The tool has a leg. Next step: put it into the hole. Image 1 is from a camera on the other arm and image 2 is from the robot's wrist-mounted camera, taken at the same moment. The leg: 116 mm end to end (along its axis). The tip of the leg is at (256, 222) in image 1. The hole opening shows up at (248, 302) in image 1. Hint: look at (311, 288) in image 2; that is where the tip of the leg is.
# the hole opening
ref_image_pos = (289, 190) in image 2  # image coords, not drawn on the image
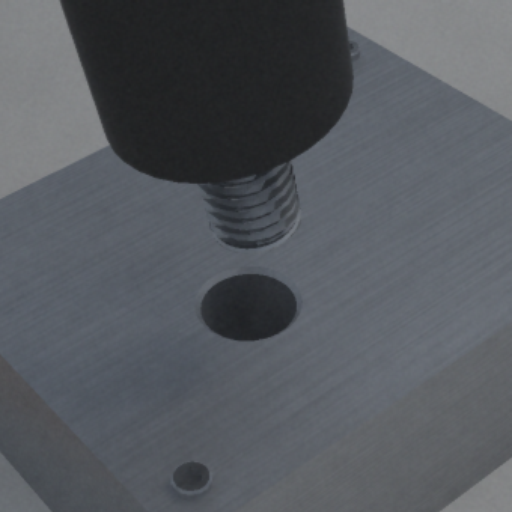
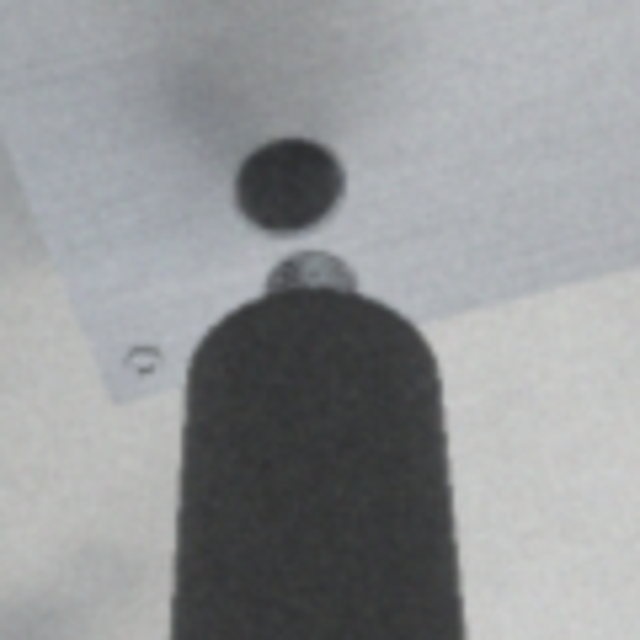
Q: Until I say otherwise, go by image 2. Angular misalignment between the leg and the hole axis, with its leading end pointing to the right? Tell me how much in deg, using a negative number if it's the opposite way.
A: +9

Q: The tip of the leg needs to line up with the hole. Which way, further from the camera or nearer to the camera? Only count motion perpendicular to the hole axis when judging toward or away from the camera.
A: Nearer

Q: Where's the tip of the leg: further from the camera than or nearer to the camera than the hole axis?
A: Further
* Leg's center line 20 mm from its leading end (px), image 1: (218, 62)
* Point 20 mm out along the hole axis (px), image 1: (240, 160)
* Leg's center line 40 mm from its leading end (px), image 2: (316, 582)
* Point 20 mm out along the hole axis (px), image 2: (321, 300)
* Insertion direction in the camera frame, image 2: [-0.17, -0.70, 0.69]
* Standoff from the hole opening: 13.9 mm
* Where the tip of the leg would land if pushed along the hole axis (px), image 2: (290, 214)
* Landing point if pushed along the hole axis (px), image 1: (260, 317)

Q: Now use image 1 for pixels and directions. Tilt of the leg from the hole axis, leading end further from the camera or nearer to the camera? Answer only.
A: Further
